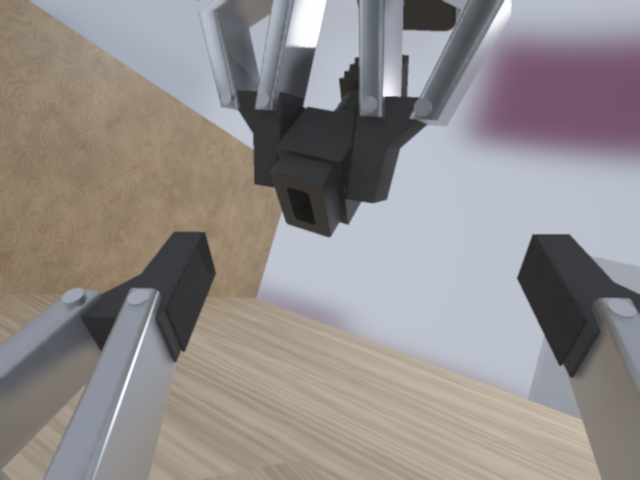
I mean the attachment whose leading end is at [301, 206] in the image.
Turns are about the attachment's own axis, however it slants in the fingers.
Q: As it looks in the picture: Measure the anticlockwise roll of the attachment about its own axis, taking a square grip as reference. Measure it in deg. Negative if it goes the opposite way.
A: -5.0
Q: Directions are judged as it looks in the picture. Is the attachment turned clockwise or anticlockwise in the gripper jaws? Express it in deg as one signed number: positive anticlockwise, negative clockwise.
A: -5.0
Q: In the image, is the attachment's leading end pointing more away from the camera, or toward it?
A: Toward
